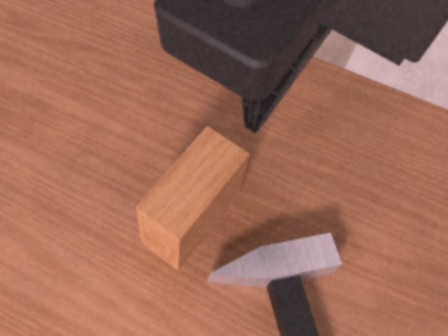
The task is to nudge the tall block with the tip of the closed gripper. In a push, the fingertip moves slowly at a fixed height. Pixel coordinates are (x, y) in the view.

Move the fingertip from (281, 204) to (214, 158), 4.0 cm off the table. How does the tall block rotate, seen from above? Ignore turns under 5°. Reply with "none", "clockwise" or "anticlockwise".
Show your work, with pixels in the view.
In the view, it goes mostly left.
The center of mass is at (192, 201). Projected to the push's height, it's at (192, 196).
The push's line passes above the center of mass.
Pushing left, above the center of mass, turns it counterclockwise.
Answer: anticlockwise
